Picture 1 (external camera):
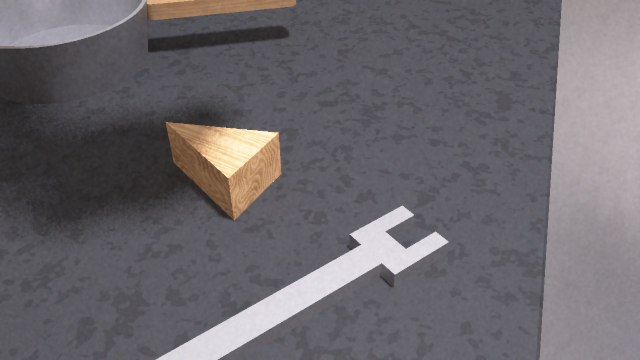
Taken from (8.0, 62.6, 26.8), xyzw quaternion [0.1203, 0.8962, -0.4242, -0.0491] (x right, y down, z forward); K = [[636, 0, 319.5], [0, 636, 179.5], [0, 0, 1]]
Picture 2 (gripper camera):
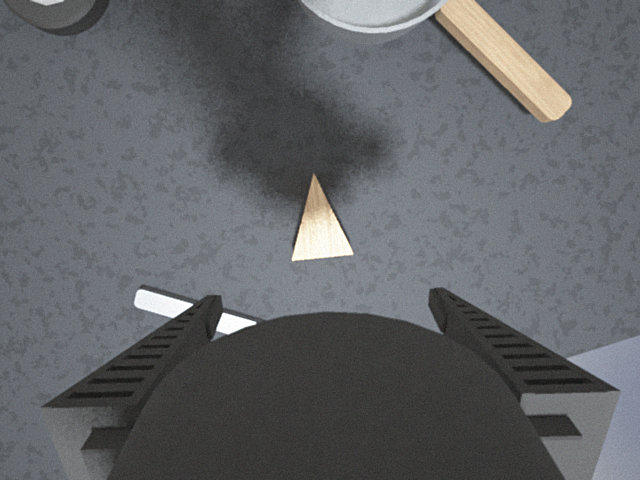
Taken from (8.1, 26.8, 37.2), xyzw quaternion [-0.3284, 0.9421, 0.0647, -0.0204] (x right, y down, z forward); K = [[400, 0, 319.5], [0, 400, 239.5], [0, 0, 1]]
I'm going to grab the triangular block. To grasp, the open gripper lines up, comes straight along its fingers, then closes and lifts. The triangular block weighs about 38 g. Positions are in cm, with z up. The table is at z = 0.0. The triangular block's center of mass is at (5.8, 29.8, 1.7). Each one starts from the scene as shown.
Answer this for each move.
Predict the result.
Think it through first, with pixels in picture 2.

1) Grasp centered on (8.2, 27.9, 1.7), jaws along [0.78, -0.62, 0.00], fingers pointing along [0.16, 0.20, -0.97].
Open fingertips: (302, 149) and (322, 237)
Their height above the table: 1.7 cm
Way in: a finger hits the triangular block at (332, 240).
Answer: A finger hits the triangular block on the way in.

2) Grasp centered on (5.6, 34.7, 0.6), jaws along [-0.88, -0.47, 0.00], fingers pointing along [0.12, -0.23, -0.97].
Open fingertips: (247, 261) and (331, 276)
Their height above the table: 0.6 cm
Way in: clear.
Between the pads: nothing. They close 1.1 cm to the side of it.
Answer: The fingers miss it, and close on air.

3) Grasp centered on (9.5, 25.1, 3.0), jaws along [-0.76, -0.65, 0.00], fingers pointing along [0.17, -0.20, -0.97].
Open fingertips: (273, 160) and (367, 157)
Their height above the table: 3.0 cm
Way in: clear.
Between the pads: nothing. They close 0.7 cm to the side of it.
Answer: The fingers miss it, and close on air.

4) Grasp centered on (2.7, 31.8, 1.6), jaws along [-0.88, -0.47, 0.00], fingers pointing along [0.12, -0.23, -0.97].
Open fingertips: (290, 259) and (376, 274)
Their height above the table: 1.6 cm
Way in: clear.
The fingers overlap it by 0.4 cm from their tips.
They only catch its edge, so the first finger pushes it aside.
Answer: A finger catches its edge, and pushes it aside.

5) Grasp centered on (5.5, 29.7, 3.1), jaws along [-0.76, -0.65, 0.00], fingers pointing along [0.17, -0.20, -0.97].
Open fingertips: (277, 233) and (370, 230)
Their height above the table: 3.1 cm
Way in: clear.
The fingers overlap it by 0.3 cm from their tips.
Width at the pads: 3.9 cm
Once gripped, the pads press on it about 20° from head-on.
Weight: about 38 g
Center of mass: (319, 227)
The pads can hold that.
Answer: It's held firmly, and lifts cleanly.

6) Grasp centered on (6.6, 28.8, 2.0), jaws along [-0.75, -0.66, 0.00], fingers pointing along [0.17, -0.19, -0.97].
Open fingertips: (275, 216) and (364, 211)
Their height above the table: 2.0 cm
Way in: clear.
The fingers overlap it by 1.5 cm from their tips.
Width at the pads: 3.0 cm
Once gripped, the pads press on it about 20° from head-on.
Weight: about 38 g
Center of mass: (319, 227)
The pads can hold that.
Answer: It's held firmly, and lifts cleanly.
